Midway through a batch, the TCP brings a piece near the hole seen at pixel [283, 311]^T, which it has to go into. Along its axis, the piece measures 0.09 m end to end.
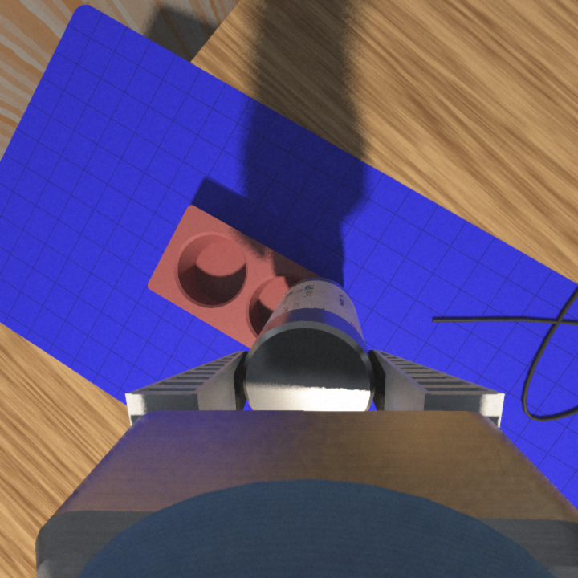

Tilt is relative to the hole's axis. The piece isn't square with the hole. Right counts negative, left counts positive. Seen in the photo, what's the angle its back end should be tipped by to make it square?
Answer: -2°
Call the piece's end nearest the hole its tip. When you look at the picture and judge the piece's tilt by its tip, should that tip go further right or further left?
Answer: The tip should go further left.
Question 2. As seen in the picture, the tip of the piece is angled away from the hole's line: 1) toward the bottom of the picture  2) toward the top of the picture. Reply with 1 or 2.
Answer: 2
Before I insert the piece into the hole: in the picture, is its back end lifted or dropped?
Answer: Dropped
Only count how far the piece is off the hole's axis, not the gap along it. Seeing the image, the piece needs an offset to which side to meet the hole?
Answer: The left
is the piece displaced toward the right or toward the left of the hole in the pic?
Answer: toward the right
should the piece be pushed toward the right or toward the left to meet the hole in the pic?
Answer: toward the left
